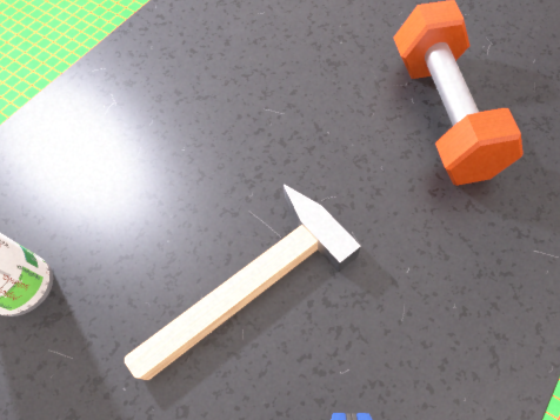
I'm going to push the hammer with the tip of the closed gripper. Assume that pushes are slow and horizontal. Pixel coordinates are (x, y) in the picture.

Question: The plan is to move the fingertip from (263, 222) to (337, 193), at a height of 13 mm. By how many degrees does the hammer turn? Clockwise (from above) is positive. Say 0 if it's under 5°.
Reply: 54
